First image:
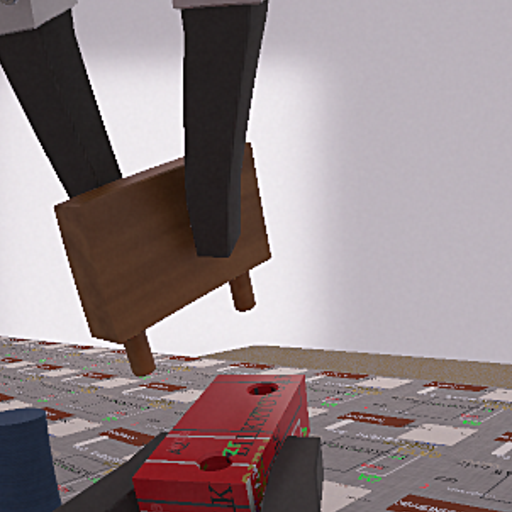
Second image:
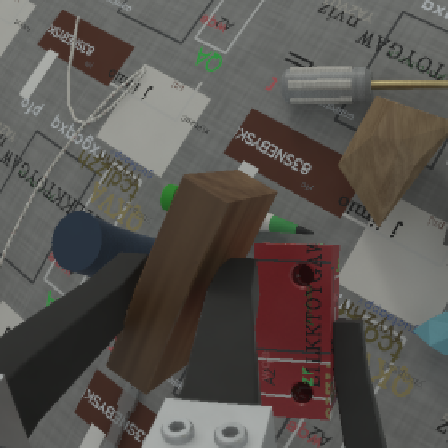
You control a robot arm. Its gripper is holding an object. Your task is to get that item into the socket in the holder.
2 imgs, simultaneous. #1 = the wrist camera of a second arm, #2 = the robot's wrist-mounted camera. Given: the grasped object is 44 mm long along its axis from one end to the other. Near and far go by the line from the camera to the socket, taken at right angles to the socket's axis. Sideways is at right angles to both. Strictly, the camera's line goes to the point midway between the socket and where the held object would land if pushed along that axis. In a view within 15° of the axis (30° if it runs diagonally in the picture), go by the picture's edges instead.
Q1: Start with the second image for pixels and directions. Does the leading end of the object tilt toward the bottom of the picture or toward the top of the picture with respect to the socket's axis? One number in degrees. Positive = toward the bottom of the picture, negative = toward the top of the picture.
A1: -6

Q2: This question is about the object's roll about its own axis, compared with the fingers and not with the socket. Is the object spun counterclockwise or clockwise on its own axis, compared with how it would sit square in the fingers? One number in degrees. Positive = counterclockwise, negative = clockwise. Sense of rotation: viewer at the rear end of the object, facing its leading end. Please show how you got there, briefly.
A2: Across its leading end, its midline runs from (226, 253) to (243, 263)
Square in the fingers, that would run from (225, 257) to (244, 258)
So it's rolled about 27° clockwise
Answer: -27

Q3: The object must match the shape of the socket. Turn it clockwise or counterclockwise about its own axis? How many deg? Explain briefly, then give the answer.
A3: Across its leading end, its midline runs from (226, 253) to (243, 263)
Matched to the socket, that would run from (225, 257) to (244, 258)
So it's rolled about 28° clockwise
Answer: 28° counterclockwise

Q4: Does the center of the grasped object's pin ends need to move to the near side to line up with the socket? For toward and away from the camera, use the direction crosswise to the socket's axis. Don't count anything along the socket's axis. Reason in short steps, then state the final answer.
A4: The second image: leading end at (234, 258), socket at (301, 335)
The first image: leading end at (198, 337), socket at (241, 420)
Let g be the gap along the axis, d the offset away from the second image's camera, and s the offset downward in the second image
s ≈ -28.1 mm
In the second image it looks 1.8 mm out along the axis: 0.25 g + 0.92 d + 0.29 s = 1.8
In the first image it looks 22.4 mm out along the axis: 0.91 g - 0.01 d - 0.42 s = 22.4
Solving: g = 11.7 mm, d = 7.6 mm
Answer: yes

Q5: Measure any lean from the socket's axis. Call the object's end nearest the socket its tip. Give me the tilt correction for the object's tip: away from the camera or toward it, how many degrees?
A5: Away from the camera, 7°

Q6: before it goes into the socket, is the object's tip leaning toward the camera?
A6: yes

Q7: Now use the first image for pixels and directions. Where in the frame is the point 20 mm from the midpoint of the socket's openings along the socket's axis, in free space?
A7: (230, 335)

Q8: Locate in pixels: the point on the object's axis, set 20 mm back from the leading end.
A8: (179, 264)

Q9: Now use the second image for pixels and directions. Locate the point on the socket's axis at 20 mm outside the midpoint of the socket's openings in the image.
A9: (286, 346)

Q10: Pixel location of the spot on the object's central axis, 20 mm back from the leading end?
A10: (205, 271)

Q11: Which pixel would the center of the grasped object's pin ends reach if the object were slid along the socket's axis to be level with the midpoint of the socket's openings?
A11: (246, 257)

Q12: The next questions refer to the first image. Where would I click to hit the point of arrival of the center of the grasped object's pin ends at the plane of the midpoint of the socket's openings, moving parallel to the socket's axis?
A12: (204, 380)
